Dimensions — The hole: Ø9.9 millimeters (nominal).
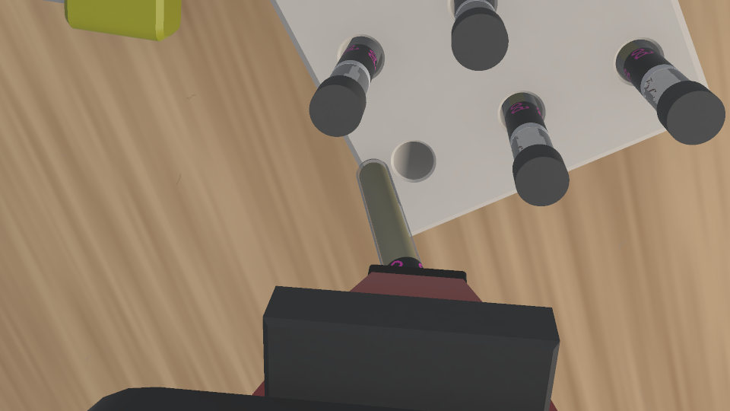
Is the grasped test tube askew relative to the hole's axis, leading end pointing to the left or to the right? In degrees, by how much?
left, 16°
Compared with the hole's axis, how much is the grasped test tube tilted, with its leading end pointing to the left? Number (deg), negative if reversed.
16
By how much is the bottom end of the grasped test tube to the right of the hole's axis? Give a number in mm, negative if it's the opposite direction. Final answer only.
-9
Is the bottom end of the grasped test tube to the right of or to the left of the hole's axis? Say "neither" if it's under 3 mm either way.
left
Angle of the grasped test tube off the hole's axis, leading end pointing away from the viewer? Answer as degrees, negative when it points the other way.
-9
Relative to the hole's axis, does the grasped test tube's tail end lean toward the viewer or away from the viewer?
away
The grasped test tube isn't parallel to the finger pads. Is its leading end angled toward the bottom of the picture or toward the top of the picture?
up
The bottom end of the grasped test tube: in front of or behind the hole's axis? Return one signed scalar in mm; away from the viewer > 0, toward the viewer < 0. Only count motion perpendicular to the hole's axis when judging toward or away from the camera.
3
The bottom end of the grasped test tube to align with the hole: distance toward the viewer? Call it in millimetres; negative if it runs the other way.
3
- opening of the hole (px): [413, 161]
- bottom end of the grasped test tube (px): [372, 171]
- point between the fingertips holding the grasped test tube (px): [414, 316]
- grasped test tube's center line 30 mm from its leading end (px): [395, 246]
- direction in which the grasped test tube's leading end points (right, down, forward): [-0.16, -0.57, 0.81]
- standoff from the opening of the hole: 4 mm
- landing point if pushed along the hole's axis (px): [373, 166]
